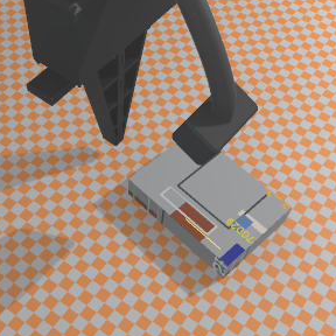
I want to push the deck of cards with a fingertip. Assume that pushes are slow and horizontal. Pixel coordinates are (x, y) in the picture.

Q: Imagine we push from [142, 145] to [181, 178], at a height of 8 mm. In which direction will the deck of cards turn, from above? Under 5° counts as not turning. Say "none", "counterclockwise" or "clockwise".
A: none
